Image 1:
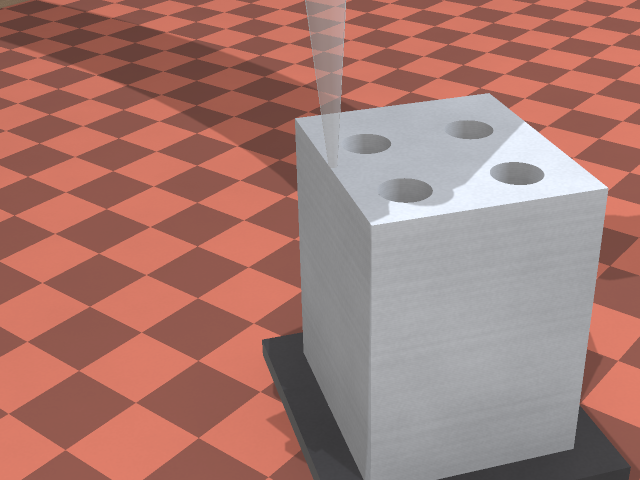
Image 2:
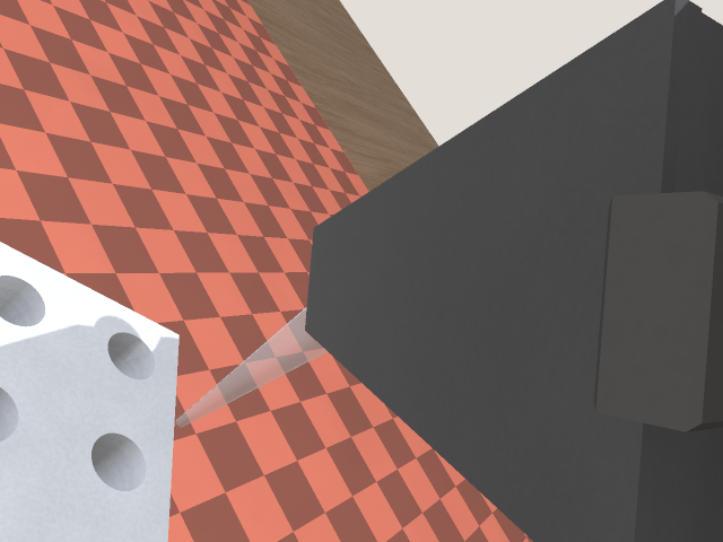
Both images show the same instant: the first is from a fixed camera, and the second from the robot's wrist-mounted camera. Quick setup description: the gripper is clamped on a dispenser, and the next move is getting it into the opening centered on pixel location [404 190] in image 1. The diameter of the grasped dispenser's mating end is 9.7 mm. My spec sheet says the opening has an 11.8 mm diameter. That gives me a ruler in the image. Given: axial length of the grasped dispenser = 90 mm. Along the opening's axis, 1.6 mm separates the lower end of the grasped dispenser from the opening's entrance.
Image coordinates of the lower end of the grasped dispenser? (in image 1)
[333, 166]
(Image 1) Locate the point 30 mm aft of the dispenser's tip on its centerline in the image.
[327, 31]
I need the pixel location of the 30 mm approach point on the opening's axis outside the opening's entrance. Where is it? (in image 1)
[407, 53]
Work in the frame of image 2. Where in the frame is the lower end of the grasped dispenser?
[179, 422]
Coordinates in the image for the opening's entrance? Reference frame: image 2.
[131, 355]
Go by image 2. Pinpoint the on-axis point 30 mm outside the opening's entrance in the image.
[224, 276]
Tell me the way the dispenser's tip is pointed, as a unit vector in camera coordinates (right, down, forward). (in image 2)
[-0.75, 0.52, 0.41]
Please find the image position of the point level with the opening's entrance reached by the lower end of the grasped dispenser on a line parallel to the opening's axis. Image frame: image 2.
[174, 426]
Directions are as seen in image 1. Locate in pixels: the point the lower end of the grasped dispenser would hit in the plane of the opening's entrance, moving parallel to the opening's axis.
[333, 172]
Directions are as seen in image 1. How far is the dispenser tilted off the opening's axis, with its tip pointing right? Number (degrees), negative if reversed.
2
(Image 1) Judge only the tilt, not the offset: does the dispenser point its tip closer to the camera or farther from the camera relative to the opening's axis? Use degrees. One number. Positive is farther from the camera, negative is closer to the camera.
-3
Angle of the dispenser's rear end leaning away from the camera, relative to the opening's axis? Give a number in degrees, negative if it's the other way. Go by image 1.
3
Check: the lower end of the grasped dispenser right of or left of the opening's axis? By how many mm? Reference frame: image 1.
Left, 16 mm
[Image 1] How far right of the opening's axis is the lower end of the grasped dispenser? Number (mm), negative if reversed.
-16
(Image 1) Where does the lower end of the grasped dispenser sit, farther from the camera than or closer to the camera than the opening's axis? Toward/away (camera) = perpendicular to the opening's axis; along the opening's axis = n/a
Farther
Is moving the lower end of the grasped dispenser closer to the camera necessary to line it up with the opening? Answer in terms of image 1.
Yes
